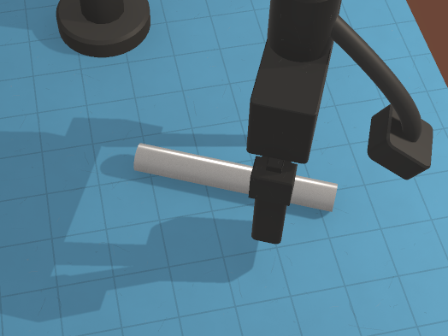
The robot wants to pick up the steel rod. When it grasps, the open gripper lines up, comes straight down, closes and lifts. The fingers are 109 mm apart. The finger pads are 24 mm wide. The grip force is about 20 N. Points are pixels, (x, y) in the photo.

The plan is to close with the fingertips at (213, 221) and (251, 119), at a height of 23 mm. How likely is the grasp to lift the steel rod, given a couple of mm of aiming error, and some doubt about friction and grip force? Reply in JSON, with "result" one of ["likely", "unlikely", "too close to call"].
{"result": "unlikely"}
